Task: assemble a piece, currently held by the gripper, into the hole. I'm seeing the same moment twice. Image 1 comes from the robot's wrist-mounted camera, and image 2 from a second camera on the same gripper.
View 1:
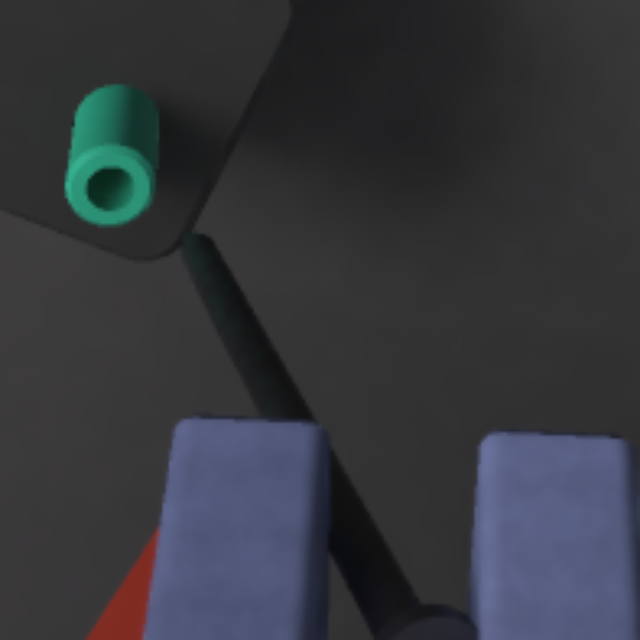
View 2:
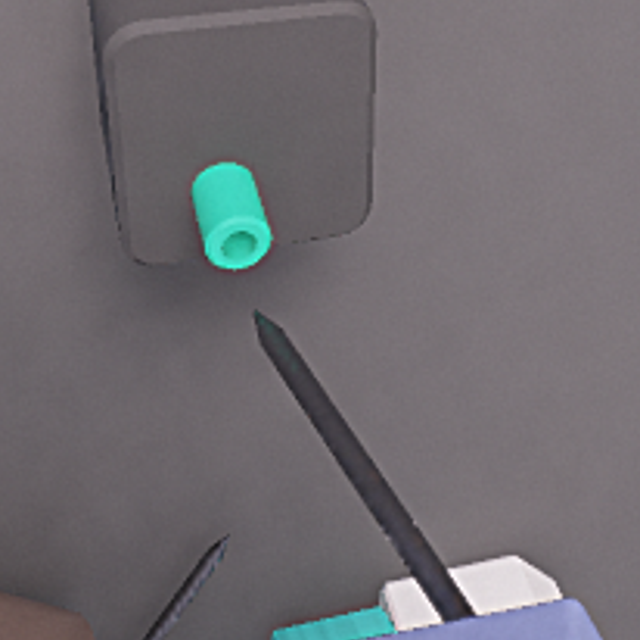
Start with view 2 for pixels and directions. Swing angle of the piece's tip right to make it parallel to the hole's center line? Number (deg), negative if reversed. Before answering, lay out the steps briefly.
Tip at [254, 311]
30 mm back along its center line: [430, 574]
If it were straight, that would be at [332, 589]
The difference has a component of 100.5 px right
At about 14.1 px/mm, that's 100.5 / 14.1 = 7.1 mm
Its tail end leans asin(7.1 / 30) = 14° that way, so its tip points left
Final answer: 14
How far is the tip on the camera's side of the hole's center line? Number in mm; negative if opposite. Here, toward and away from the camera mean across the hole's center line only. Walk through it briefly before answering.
View 2: tip at [254, 311], hole at [239, 245]
View 1: tip at [187, 233], hole at [110, 188]
Let g be the gap along the axis, d the offset away from view 2's camera, and s the offset to the right in view 2
s ≈ -0.3 mm
In view 2 it looks 6.0 mm out along the axis: 0.64 g + 0.77 d = 6.0
In view 1 it looks 5.2 mm across the axis (right is positive): 0.99 d + 0.16 s = 5.2
Solving: g = 3.0 mm, d = 5.3 mm
Final answer: -5.3
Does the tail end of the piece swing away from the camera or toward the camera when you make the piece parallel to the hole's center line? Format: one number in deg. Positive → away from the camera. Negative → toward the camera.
-8
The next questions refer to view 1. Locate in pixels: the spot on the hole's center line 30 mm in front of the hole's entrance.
[79, 498]
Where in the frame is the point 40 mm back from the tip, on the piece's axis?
[352, 536]
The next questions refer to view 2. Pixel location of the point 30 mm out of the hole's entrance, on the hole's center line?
[314, 508]
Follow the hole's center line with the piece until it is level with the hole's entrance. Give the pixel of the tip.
[248, 290]
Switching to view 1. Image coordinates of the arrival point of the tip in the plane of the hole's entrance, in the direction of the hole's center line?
[188, 209]
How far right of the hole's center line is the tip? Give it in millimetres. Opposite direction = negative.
5.2
